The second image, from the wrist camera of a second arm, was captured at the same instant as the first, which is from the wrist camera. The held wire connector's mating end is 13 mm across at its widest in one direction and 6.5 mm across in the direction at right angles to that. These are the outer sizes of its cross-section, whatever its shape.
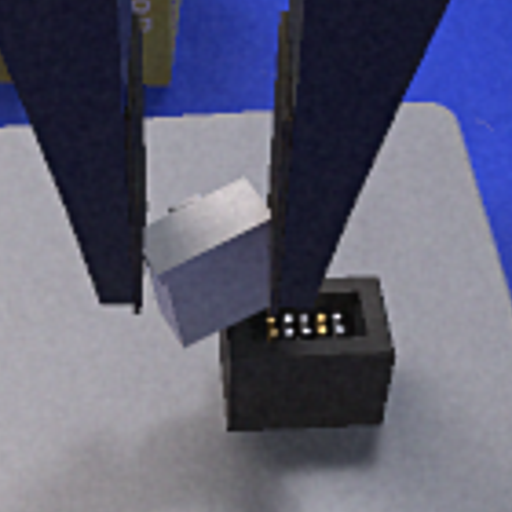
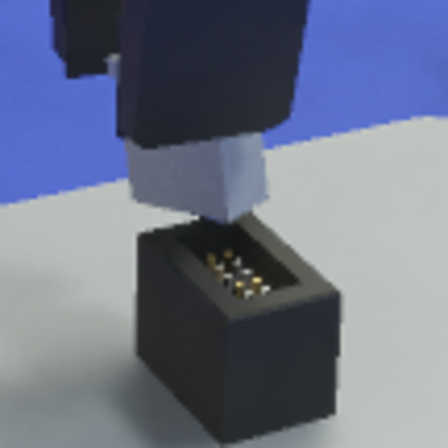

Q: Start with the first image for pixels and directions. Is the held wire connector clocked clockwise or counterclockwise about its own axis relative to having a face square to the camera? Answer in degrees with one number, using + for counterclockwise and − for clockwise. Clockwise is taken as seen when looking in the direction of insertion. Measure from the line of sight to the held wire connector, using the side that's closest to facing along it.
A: 18
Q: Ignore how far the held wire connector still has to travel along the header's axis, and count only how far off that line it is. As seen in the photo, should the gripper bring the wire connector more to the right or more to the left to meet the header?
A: It should bring it more to the right.
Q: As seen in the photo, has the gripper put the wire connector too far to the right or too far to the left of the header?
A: It has put it too far to the left.
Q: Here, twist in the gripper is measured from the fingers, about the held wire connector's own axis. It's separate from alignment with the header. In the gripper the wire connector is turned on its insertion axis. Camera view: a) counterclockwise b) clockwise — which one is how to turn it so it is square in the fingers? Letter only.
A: b
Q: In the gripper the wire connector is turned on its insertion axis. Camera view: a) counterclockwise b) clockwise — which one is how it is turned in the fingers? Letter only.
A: a
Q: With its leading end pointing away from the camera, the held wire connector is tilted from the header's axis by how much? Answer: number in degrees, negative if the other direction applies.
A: 6
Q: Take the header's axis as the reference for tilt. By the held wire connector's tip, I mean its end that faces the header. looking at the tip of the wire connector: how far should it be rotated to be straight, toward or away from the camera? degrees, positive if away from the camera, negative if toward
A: -6°
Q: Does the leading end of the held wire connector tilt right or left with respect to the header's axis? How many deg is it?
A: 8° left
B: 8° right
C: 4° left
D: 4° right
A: B
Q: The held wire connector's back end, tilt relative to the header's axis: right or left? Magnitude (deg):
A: 8° left
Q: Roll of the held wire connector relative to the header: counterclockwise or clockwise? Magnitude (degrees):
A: 23° counterclockwise
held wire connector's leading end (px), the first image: (219,307)
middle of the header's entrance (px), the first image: (306,316)
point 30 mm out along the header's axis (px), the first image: (326,127)
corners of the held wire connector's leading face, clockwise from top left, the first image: (160,312), (253,265), (280,301), (184,350)
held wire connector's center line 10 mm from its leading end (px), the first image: (208,257)
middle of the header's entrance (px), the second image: (238,260)
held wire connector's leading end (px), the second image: (200,202)
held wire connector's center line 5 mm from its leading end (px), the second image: (194,157)
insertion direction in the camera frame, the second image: [-0.06, 0.92, 0.38]
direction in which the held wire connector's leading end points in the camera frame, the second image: [0.09, 0.95, 0.30]
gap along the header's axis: 1 mm
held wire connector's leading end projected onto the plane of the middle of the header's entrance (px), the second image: (199,213)
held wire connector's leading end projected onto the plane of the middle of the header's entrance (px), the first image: (219,314)
